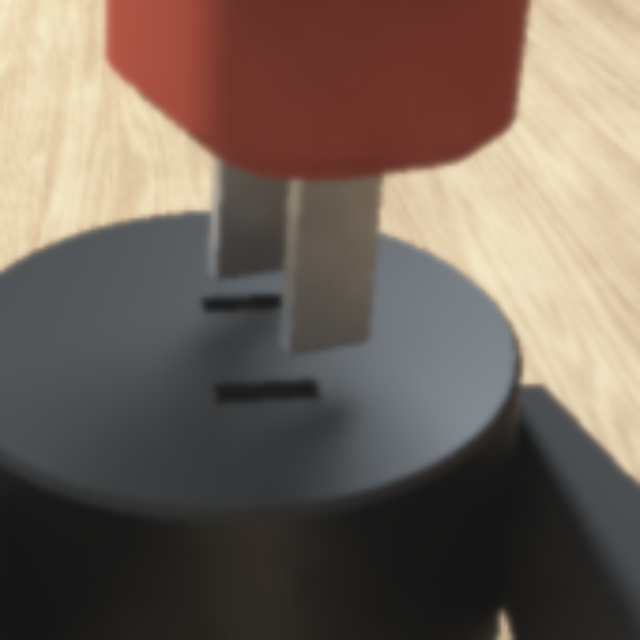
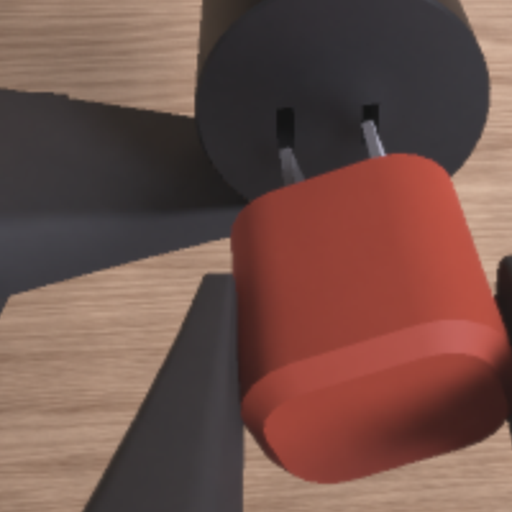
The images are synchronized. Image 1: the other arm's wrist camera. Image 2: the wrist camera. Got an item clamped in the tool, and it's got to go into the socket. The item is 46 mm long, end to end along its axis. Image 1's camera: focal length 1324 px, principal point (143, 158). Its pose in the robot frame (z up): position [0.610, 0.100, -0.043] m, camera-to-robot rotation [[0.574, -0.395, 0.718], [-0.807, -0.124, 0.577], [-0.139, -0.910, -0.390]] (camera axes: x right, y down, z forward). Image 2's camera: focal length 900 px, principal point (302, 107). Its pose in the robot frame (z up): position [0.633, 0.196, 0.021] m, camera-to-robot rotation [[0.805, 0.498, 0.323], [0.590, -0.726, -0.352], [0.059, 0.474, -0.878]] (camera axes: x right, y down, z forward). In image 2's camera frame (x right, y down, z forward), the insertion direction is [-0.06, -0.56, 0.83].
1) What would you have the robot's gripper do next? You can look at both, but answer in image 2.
Swing the item's rear end 2° left and 4° towards the camera, pivoting on its tip. Turn it 19° clockwise, as seen from its rear end. Move the item 2.1 mm towards the camera. Then guide it straight in.
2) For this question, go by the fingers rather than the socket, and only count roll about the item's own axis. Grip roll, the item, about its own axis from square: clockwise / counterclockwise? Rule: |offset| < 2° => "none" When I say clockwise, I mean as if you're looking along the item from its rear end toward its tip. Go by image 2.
Counterclockwise
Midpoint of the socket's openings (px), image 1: (257, 344)
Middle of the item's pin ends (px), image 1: (284, 308)
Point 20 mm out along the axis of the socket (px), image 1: (256, 95)
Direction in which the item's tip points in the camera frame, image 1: [-0.02, 0.94, 0.35]
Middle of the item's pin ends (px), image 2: (331, 148)
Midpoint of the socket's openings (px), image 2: (327, 126)
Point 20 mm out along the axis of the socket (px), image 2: (340, 214)
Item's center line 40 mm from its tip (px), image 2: (378, 375)
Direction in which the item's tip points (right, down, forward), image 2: [-0.11, -0.60, 0.79]
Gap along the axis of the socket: 2.8 mm
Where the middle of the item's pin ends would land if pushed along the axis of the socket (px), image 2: (330, 137)
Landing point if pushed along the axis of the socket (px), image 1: (284, 340)
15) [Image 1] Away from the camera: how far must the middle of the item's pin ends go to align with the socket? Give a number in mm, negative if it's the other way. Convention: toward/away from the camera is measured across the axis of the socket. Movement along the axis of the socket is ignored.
-0.6
